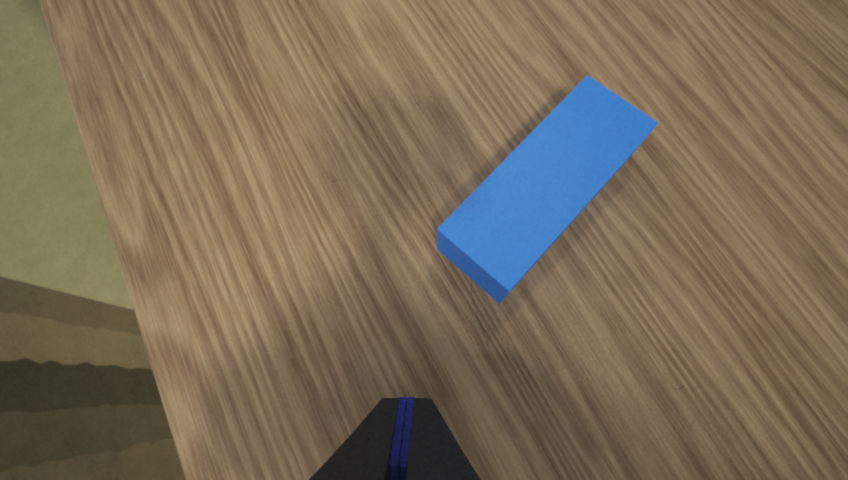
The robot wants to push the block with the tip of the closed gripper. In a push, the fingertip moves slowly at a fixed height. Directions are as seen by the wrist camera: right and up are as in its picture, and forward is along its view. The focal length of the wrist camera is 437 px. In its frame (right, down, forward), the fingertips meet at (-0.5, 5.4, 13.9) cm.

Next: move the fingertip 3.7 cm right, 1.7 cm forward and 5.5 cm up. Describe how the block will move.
It slides along with almost no turn.
